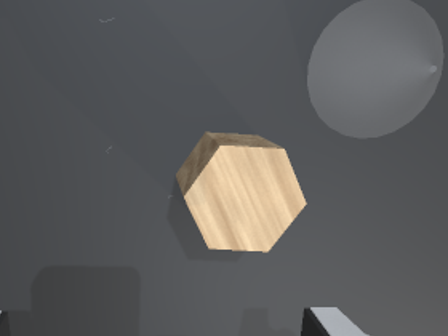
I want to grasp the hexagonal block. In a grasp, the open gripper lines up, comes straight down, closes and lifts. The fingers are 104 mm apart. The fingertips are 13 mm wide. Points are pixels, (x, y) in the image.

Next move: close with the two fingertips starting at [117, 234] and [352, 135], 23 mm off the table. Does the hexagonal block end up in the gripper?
Yes
